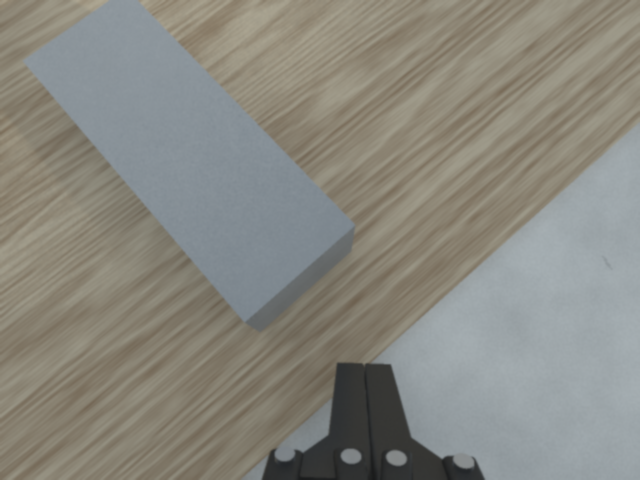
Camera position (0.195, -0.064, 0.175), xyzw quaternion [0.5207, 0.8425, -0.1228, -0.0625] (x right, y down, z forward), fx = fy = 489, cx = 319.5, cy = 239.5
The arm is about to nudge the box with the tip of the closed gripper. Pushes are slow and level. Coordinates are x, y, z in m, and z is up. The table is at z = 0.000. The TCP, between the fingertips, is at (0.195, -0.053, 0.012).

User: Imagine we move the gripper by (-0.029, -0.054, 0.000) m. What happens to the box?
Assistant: It slides along with almost no turn.

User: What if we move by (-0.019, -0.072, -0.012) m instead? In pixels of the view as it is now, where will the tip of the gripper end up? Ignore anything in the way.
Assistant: (206, 253)

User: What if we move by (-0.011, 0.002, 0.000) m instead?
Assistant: (382, 362)
